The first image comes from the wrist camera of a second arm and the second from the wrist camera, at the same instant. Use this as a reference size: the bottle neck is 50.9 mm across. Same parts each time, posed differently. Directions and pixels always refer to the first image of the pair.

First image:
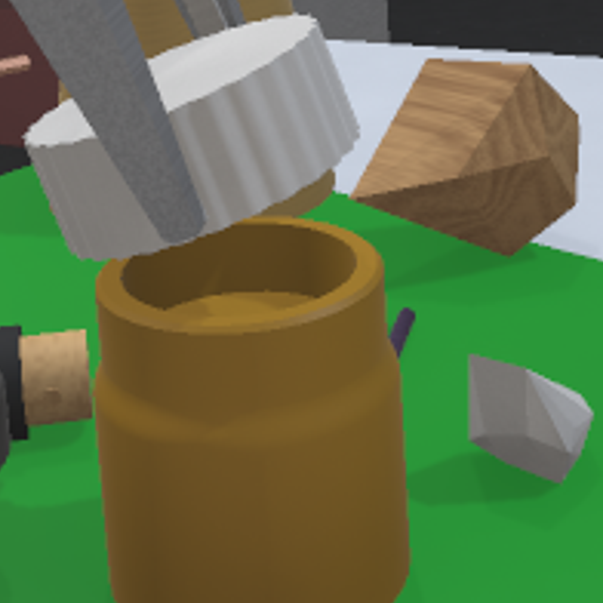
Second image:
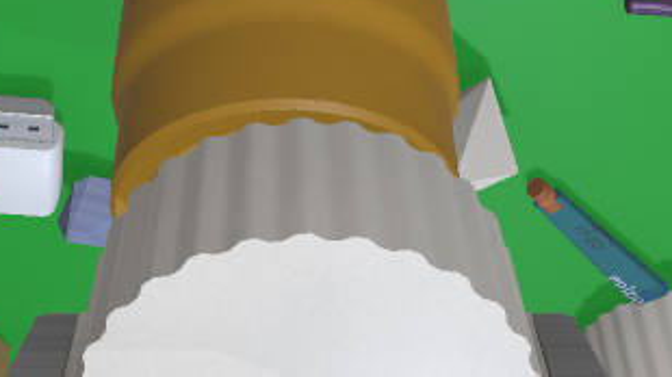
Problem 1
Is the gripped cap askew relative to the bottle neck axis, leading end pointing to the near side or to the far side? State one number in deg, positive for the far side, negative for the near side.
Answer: -4
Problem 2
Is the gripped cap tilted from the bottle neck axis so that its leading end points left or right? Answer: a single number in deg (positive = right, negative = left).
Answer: 18

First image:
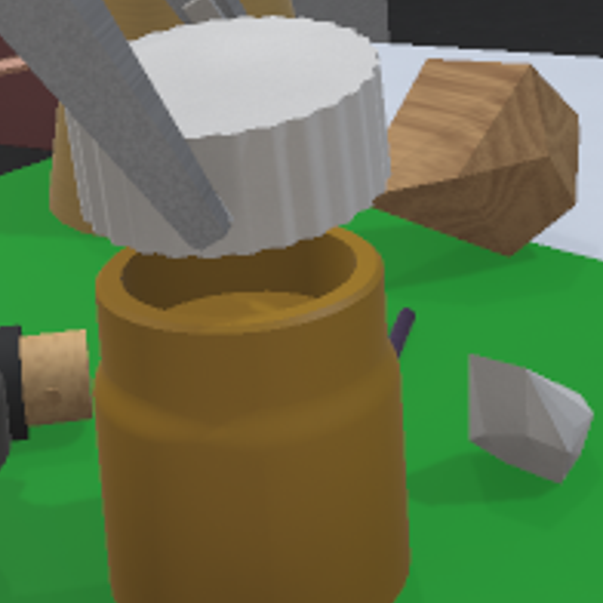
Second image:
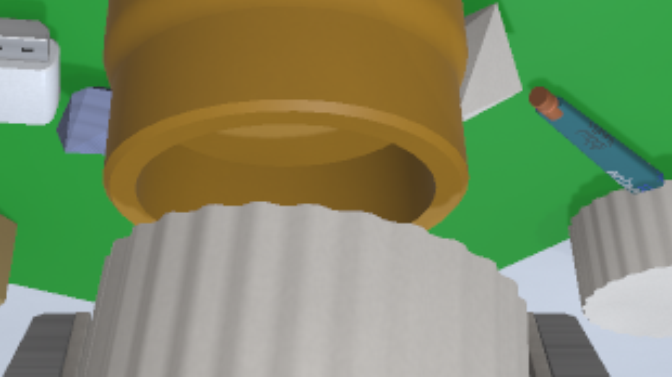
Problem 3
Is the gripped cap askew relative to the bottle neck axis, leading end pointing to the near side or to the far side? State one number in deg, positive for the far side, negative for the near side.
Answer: 6
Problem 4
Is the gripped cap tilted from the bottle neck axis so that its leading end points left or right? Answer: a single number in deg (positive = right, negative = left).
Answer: 3

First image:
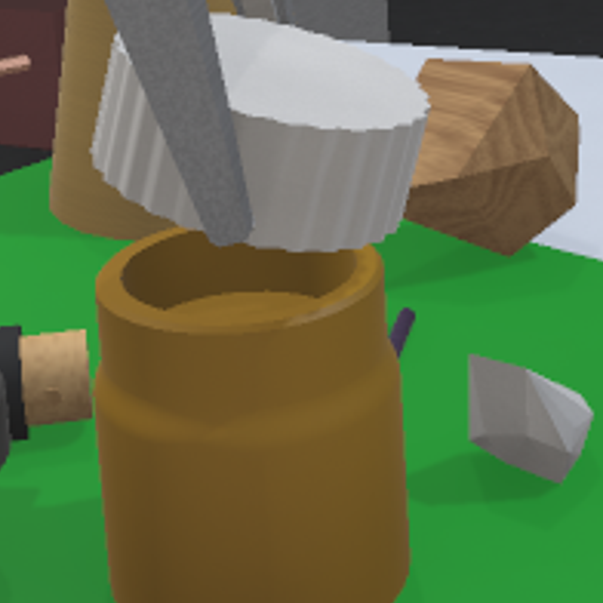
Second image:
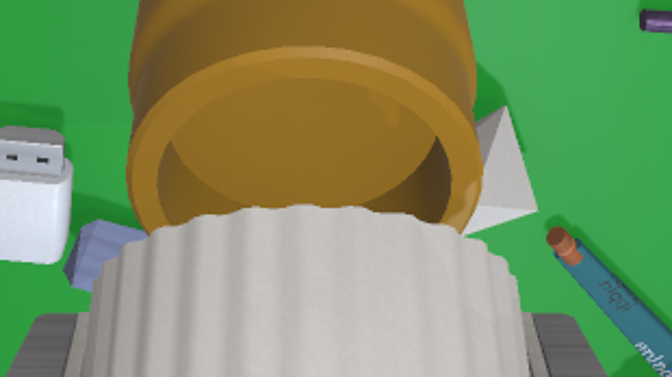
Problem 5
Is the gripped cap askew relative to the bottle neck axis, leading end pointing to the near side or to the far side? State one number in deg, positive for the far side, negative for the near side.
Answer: 3
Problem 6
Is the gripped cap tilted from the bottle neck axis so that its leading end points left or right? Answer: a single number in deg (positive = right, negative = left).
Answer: -16
